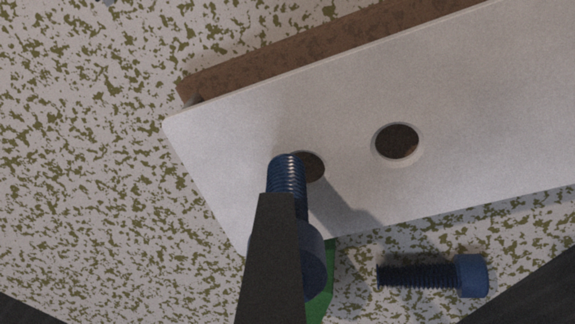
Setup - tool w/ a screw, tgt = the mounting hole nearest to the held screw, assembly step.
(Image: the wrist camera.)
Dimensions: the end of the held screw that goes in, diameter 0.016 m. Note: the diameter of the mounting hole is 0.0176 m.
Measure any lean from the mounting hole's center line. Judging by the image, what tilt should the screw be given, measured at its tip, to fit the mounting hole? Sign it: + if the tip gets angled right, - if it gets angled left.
7°

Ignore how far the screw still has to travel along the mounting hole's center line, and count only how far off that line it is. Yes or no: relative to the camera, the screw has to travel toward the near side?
No

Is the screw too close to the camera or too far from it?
Too close

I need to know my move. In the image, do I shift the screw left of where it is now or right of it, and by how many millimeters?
Right of it, 7.6 mm
